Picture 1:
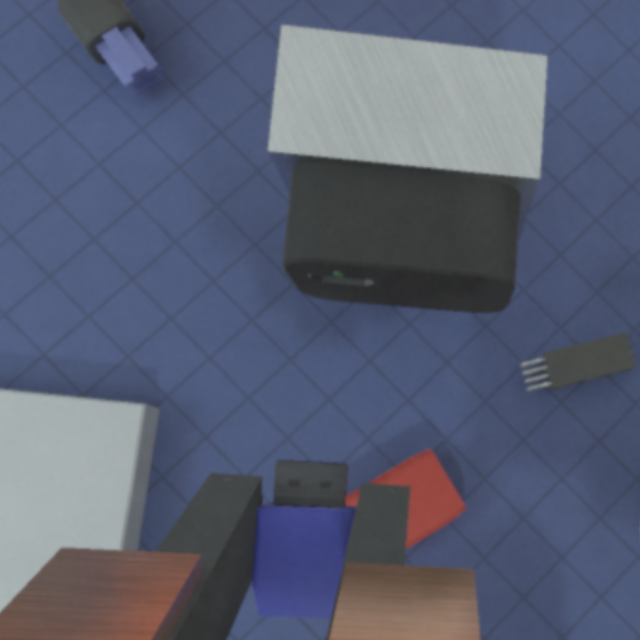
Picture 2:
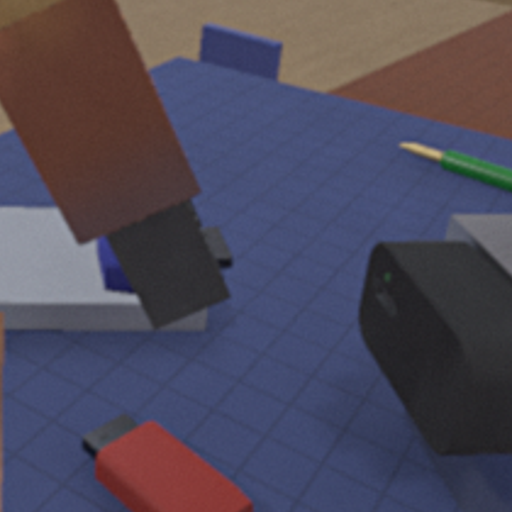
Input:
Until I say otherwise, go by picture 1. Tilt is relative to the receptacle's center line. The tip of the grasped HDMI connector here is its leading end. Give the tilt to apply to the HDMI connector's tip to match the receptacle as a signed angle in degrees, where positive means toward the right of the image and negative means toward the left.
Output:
+2°
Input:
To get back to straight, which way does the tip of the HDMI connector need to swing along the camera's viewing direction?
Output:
Away from the camera
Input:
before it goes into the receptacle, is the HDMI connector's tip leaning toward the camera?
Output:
yes
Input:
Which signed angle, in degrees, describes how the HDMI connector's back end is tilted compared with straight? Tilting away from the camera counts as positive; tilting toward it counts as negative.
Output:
+5°
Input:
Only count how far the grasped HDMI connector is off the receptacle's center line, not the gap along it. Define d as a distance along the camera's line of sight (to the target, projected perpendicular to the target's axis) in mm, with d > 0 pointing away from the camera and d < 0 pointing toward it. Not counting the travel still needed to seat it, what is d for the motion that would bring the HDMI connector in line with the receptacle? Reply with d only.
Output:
13.5
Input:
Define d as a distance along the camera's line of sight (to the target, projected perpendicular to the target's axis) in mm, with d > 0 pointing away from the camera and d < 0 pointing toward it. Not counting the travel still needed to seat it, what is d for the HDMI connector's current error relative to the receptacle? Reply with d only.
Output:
-13.5
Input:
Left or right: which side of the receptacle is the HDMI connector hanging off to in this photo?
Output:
left
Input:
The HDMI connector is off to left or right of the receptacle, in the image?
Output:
Left
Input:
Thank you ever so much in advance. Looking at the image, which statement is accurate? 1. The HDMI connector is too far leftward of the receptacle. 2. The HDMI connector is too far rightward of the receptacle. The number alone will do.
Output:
1
